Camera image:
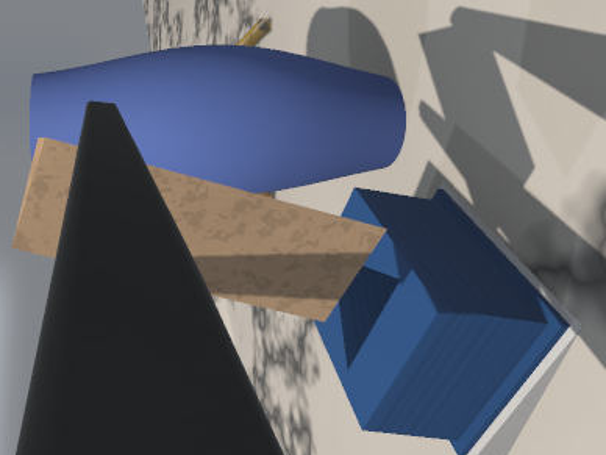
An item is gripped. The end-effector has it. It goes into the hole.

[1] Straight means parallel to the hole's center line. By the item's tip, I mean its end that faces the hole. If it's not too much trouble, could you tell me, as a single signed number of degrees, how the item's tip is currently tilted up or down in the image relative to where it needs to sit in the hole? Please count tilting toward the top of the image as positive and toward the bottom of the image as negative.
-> -5°
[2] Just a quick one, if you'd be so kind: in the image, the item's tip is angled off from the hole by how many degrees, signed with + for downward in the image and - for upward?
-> +5°
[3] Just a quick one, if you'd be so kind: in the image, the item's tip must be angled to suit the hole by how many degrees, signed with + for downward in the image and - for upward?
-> -5°
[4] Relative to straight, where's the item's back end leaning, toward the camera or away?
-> It's leaning toward the camera.
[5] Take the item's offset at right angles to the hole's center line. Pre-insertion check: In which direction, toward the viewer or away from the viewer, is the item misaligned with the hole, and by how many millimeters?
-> Toward the viewer, 19.4 mm
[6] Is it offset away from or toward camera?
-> Toward
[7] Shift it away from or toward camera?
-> Away
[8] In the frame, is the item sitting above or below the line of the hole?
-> Above
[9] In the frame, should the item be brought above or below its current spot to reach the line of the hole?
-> Below
